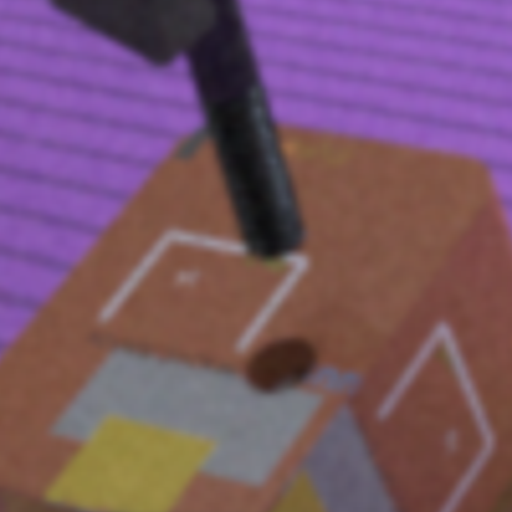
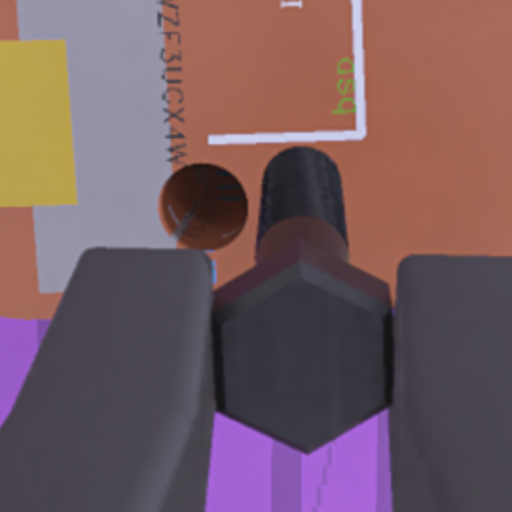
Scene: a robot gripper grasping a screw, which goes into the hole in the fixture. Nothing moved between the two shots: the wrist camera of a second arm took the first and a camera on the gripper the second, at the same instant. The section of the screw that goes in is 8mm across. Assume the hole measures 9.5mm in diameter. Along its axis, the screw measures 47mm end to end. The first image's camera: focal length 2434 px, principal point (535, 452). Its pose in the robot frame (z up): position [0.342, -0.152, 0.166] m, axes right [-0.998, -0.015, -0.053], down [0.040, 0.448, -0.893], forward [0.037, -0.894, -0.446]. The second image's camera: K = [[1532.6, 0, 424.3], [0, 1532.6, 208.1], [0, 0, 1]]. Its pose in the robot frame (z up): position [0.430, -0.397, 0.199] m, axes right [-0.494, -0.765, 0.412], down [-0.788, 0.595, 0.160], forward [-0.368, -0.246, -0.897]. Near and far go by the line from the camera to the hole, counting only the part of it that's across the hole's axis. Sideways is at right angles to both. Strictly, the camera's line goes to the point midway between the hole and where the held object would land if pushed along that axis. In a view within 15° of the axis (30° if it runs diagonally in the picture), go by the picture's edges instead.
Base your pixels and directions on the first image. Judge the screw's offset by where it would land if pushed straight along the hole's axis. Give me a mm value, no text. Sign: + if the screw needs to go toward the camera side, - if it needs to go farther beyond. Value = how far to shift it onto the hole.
10
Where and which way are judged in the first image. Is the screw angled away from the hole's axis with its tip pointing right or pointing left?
Left
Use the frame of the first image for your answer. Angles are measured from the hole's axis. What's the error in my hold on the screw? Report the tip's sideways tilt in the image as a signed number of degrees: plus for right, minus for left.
-6°
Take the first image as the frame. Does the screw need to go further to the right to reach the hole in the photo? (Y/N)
N
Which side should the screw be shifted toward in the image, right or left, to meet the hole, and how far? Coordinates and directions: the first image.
Left, 6 mm
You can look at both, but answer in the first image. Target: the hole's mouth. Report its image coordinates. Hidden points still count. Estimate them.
(280, 365)
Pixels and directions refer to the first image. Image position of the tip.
(275, 240)
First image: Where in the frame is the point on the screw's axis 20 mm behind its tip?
(236, 111)
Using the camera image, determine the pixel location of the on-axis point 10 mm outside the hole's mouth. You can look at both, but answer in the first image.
(253, 306)
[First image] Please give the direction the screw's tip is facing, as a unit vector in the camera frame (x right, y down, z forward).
[0.15, 0.68, 0.72]
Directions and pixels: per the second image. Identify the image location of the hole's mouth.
(203, 207)
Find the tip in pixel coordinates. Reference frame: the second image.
(301, 183)
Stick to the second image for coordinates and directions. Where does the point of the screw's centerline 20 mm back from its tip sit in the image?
(302, 244)
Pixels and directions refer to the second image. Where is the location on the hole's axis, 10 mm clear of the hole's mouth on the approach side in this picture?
(191, 226)
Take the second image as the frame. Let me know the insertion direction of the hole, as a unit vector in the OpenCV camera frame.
[-0.02, -0.19, 0.98]
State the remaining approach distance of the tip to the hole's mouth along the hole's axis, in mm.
10 mm
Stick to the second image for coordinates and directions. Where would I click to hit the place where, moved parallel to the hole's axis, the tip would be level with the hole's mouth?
(306, 167)
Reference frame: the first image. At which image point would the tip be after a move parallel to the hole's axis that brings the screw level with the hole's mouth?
(301, 297)
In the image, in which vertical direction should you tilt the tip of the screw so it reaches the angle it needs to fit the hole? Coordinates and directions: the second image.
Down
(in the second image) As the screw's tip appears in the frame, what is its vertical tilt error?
Tip tilted up
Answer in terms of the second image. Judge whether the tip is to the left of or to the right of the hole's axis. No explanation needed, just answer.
Right
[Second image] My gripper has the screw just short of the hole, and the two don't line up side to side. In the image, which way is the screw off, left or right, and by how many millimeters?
Right, 11 mm
